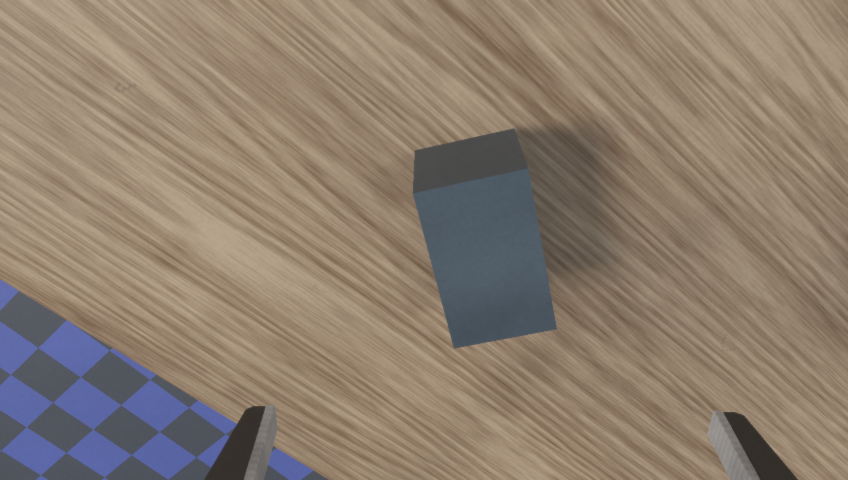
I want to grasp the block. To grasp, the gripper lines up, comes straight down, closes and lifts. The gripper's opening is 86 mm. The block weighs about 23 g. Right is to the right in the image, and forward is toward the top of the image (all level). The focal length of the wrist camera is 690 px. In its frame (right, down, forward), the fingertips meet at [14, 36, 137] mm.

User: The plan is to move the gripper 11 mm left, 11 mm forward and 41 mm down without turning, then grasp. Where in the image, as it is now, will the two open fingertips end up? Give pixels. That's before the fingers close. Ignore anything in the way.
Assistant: [261, 266] and [612, 270]

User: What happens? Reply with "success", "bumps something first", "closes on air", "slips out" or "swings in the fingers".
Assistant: success

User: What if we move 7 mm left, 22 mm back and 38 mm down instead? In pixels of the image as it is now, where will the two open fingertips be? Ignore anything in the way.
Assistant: [288, 380] and [615, 384]
